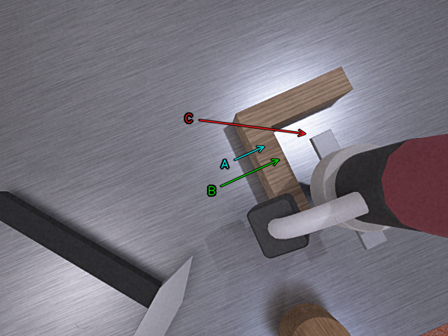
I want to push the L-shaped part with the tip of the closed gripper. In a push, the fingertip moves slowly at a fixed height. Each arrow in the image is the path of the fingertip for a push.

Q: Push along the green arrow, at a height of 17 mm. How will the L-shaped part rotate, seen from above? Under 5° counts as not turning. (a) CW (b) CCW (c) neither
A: b
